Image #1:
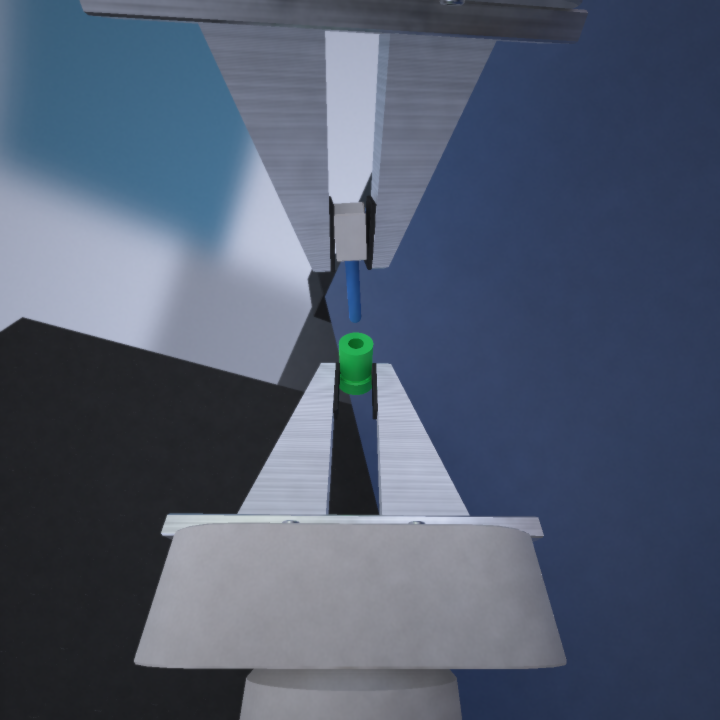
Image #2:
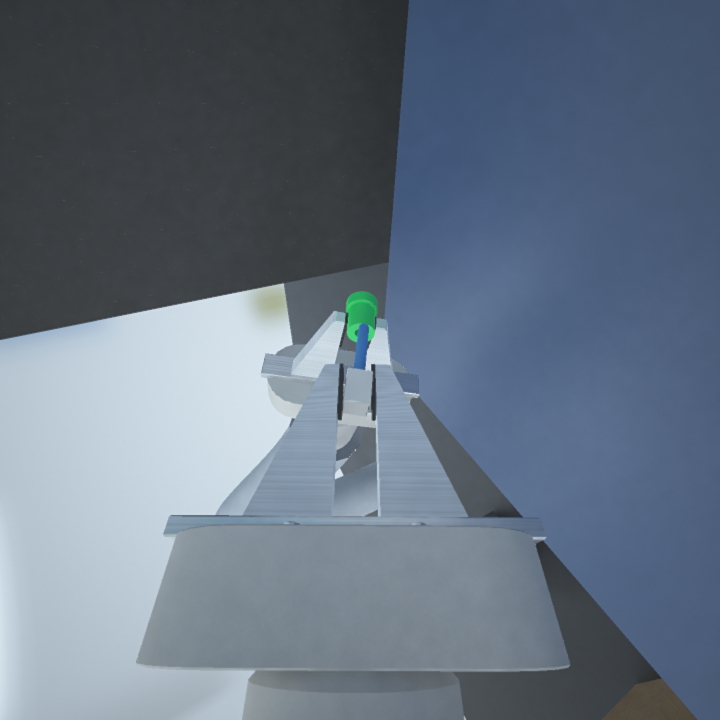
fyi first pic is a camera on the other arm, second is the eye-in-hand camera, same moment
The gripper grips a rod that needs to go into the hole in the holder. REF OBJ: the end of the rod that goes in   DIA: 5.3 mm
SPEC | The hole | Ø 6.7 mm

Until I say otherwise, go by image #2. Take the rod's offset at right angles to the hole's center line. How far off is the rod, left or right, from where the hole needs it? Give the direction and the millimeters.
1 mm right

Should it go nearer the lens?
No

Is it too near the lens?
Yes

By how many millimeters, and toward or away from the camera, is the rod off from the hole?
10 mm toward the camera.

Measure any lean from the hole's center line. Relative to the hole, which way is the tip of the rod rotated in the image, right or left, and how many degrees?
Right, 3 degrees

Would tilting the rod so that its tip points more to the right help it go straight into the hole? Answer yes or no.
no
